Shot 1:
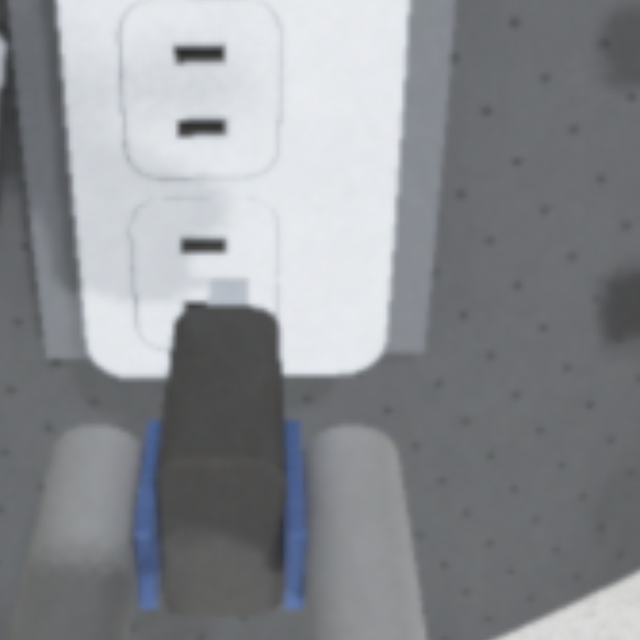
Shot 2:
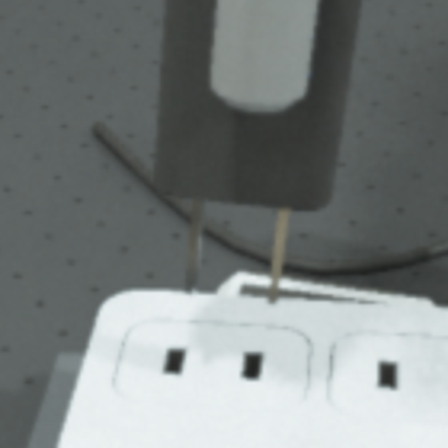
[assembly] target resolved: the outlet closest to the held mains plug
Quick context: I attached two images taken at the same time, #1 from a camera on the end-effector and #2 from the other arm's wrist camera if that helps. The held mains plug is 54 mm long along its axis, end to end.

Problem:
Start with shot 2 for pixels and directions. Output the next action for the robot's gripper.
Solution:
Tilt the held mains plug's back end 4° to the left, pivoting on its tip. Move the held mains plug 2.7 mm to the left and 4.3 mm away from the viewer. Then guide it straight in.
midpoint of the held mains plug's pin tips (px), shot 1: (230, 316)
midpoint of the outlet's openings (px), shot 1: (205, 277)
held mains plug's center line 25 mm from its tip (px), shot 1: (226, 407)
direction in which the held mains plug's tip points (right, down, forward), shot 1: [0.00, -0.51, 0.86]
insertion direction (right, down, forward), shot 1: [-0.03, -0.57, 0.82]
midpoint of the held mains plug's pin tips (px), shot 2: (232, 291)
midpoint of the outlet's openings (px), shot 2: (213, 363)
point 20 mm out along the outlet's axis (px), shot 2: (215, 255)
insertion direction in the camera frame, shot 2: [0.02, 0.76, 0.65]
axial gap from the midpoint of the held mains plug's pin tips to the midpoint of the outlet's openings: 16.2 mm
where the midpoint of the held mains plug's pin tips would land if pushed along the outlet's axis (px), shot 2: (229, 378)
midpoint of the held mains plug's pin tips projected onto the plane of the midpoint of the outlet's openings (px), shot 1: (228, 262)
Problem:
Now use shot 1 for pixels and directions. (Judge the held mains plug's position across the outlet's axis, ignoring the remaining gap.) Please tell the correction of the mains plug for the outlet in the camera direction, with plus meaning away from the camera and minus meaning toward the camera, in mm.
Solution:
+3.1 mm
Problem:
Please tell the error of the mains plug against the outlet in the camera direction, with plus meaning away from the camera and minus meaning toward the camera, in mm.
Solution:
-3.1 mm
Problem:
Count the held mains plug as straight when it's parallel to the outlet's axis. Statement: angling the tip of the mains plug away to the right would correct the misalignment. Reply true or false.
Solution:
false
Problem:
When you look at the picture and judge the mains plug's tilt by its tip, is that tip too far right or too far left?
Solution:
The tip is too far right.
